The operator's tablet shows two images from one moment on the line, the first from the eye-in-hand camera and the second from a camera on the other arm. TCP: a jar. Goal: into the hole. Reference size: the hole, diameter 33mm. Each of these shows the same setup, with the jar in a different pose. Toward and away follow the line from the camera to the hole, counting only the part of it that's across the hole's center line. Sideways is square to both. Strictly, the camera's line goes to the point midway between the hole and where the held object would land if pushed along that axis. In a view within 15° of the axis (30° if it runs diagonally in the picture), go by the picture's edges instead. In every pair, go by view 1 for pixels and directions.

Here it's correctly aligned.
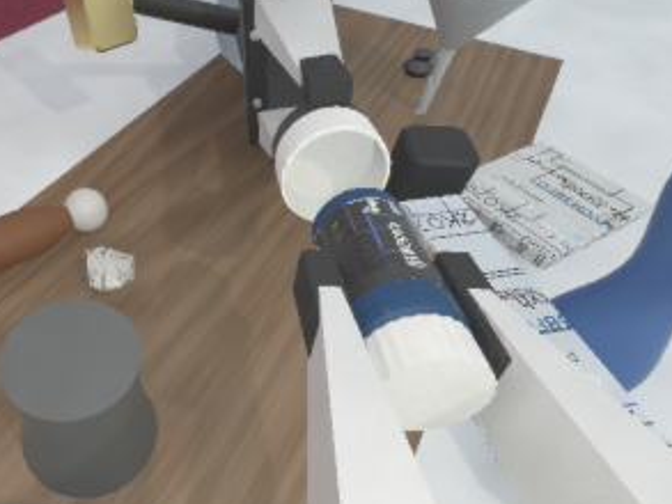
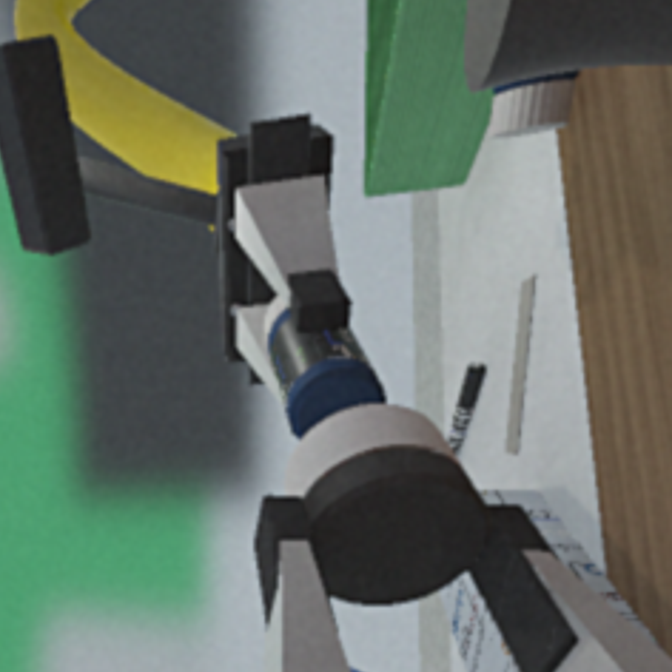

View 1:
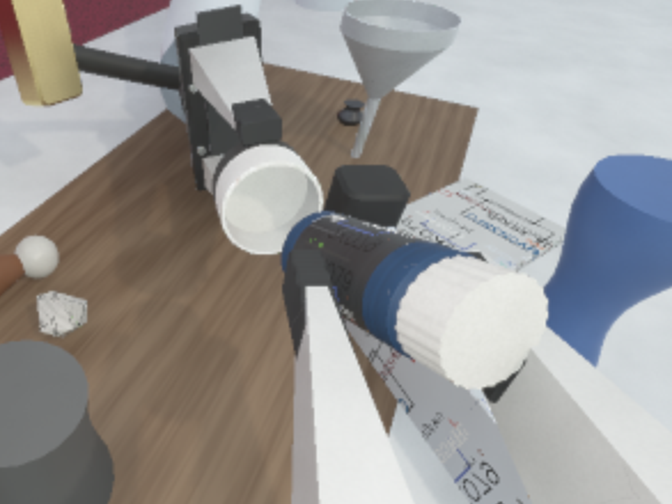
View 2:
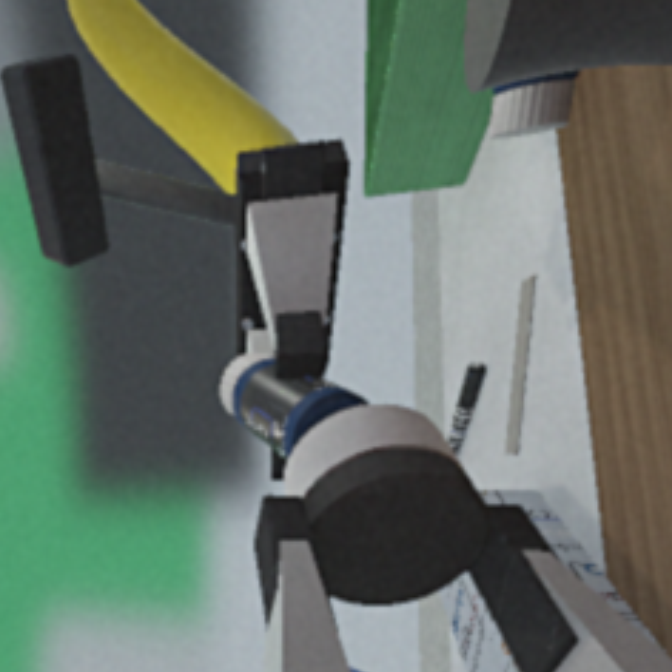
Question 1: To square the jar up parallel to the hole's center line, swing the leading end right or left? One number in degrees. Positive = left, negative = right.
-18.3
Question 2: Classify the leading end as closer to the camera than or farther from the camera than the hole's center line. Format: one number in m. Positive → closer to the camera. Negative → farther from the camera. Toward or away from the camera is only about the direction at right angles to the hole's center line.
-0.0045
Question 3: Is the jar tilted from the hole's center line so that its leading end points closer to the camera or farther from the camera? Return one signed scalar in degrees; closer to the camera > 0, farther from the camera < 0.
-7.2
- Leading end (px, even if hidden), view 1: [315, 250]
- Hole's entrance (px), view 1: [271, 211]
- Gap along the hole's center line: 0.0268 m
